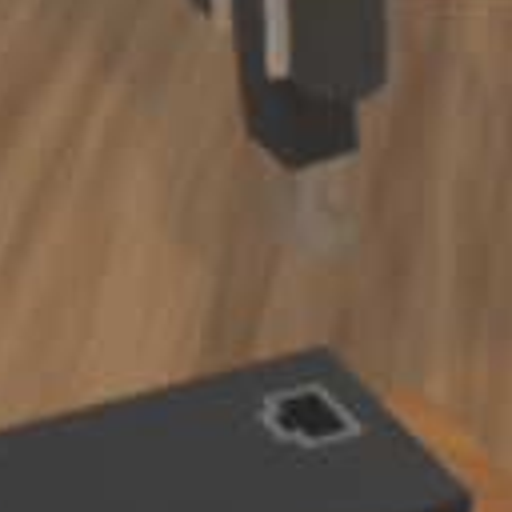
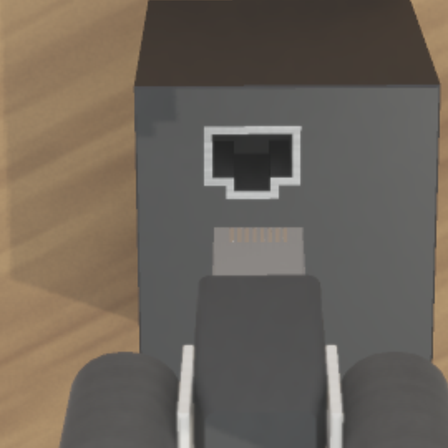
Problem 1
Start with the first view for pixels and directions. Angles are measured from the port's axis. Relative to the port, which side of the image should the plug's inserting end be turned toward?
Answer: Left
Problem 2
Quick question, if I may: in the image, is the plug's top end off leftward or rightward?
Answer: It is off 5° leftward.
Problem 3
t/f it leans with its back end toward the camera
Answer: true
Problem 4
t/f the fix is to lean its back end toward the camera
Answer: false
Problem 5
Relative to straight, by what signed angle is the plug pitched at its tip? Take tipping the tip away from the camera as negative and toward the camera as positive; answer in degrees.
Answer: -2°
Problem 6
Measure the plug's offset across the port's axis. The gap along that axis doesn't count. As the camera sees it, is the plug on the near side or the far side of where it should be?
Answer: the near side
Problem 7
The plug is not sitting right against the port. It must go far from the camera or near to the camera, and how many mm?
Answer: Far from the camera, by 0.7 mm.
